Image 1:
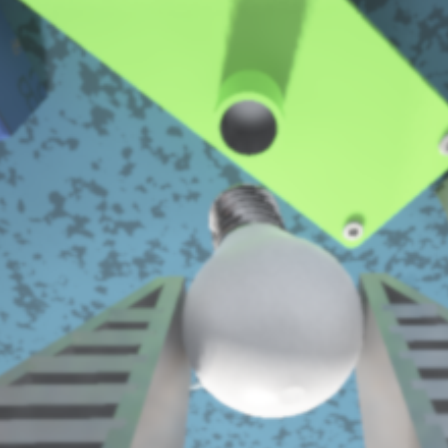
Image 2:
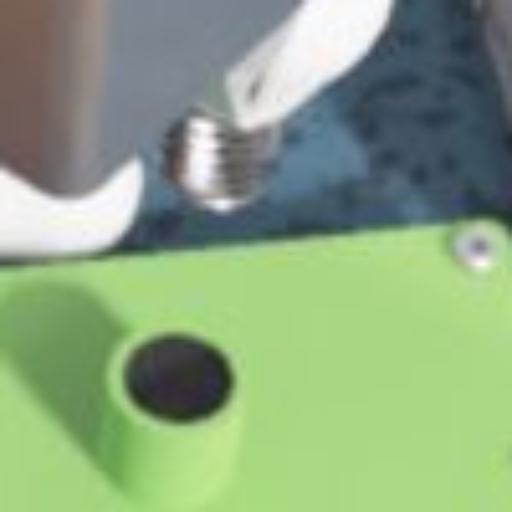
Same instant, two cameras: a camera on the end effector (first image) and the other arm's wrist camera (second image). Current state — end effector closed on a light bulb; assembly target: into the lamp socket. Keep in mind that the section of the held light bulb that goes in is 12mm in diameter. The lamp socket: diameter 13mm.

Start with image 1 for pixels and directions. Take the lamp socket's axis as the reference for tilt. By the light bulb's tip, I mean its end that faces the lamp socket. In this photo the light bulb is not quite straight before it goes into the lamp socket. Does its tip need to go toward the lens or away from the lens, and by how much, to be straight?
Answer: Away from the lens, 2°
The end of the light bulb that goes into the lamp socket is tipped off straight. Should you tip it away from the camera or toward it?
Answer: away
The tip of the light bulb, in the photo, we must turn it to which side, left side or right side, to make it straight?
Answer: right
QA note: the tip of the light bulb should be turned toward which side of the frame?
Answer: Right
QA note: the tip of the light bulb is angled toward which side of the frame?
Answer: Left
